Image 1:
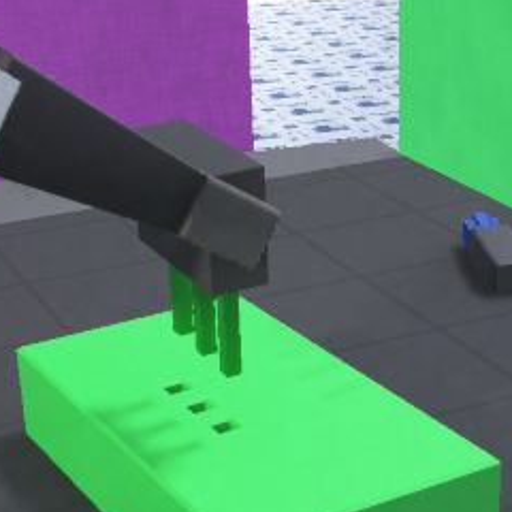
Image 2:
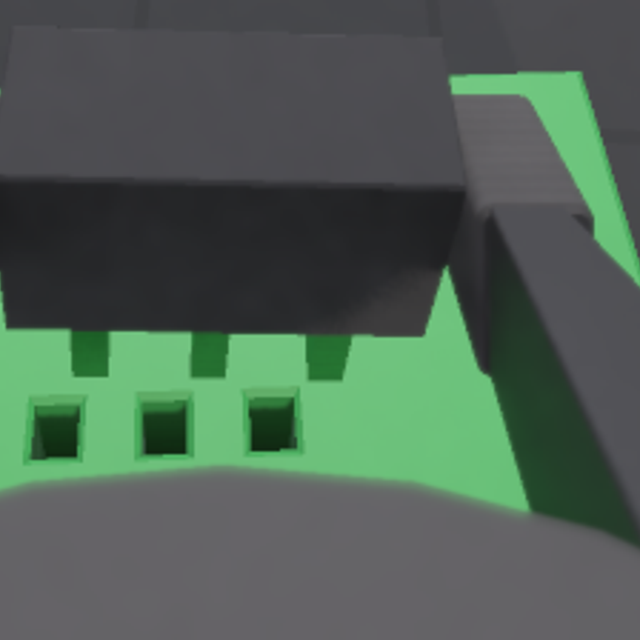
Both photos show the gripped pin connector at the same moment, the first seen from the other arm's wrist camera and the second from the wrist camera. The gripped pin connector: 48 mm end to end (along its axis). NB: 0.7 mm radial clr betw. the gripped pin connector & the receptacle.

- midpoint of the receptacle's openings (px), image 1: (200, 405)
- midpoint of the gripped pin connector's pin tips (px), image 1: (206, 351)
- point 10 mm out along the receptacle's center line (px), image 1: (197, 365)
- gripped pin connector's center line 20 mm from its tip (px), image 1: (201, 268)
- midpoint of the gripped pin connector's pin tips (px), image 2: (208, 358)
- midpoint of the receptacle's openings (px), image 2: (164, 424)
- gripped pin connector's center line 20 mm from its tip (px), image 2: (215, 266)
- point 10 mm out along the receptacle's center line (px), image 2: (161, 384)
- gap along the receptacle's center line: 15.4 mm
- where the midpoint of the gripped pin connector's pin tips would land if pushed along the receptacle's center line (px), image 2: (209, 422)
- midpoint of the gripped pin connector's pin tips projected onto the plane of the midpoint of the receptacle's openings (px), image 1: (210, 413)
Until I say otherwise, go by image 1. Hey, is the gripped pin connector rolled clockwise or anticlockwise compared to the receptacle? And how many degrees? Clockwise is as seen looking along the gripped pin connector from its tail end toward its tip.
2° clockwise
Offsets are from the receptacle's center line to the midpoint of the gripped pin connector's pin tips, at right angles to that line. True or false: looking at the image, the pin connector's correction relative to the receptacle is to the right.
False
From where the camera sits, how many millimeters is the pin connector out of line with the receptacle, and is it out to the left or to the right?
2.2 mm, to the right
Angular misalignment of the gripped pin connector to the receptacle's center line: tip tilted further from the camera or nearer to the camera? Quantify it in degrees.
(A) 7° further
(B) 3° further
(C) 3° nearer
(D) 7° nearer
B
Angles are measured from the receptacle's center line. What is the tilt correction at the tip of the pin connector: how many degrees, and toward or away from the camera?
3° toward the camera
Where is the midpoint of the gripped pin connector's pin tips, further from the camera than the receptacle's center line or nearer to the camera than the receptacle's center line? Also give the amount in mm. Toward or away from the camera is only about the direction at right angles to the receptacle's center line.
4.4 mm nearer
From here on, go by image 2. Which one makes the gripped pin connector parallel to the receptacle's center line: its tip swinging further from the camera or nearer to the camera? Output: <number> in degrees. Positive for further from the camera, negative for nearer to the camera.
-1
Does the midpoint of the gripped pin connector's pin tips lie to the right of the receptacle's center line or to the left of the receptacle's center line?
right
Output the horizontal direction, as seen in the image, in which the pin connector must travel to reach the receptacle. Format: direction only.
left
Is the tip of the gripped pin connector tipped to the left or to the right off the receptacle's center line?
left
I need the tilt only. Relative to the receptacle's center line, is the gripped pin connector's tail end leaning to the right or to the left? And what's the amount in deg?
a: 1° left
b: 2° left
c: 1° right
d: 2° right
d
